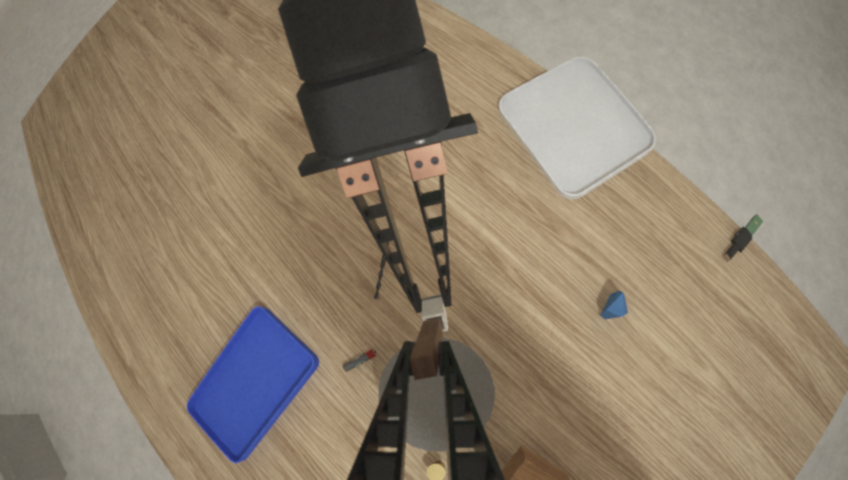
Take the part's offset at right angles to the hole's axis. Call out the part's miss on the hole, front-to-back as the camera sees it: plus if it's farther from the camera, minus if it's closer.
-7 mm

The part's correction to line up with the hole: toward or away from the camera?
Away

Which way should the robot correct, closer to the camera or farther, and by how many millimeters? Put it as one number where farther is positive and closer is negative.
+7 mm

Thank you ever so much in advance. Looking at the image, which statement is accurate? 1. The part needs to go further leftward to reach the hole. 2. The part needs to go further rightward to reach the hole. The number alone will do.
2

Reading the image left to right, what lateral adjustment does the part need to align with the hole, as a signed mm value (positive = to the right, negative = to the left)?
+1 mm

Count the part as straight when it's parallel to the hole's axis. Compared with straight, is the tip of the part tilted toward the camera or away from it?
The tip is tilted 19° away from the camera.

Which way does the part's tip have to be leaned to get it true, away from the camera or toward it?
Toward

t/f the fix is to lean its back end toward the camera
false

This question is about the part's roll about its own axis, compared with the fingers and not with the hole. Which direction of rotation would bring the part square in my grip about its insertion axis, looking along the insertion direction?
Clockwise

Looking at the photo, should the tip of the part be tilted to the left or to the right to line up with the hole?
To the left.

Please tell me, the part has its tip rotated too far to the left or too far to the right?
Too far to the right.

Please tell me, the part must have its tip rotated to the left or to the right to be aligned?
To the left.
